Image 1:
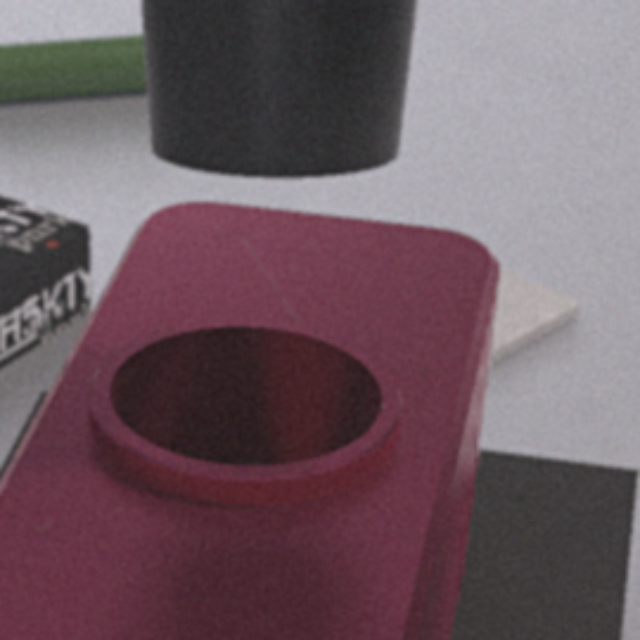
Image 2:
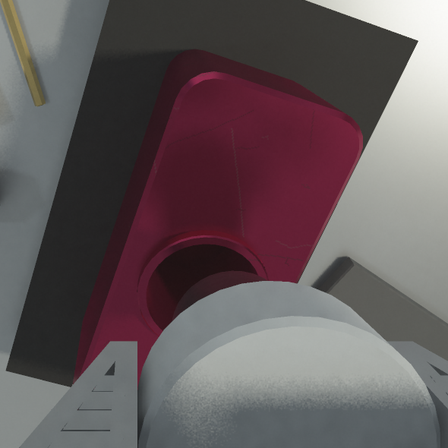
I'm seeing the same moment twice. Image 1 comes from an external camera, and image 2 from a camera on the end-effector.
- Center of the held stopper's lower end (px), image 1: (275, 149)
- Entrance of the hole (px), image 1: (246, 392)
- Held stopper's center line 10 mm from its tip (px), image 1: (277, 51)
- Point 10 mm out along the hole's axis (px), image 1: (249, 311)
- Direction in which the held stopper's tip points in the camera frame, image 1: [-0.01, 0.89, 0.45]
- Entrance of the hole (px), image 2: (203, 296)
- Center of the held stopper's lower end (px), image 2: (232, 329)
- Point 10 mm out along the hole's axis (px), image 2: (208, 317)
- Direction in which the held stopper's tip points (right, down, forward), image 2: [-0.01, -0.20, 0.98]
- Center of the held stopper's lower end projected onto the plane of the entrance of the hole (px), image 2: (216, 272)
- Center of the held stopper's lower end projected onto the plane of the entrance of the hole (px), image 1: (265, 360)

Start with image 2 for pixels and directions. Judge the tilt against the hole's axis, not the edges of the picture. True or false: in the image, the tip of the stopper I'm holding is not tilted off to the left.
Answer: False

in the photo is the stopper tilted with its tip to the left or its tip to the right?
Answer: left

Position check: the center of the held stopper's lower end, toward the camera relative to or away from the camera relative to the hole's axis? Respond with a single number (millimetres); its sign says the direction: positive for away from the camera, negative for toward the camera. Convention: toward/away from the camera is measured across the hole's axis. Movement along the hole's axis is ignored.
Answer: -6.0

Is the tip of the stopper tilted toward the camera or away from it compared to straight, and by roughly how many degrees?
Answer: Away from the camera, 11°

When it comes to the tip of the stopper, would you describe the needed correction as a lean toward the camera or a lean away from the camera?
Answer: Toward

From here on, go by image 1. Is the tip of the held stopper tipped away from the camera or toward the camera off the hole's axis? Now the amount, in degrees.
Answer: Toward, 12°

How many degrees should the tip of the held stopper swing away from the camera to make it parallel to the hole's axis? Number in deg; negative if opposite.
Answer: +12
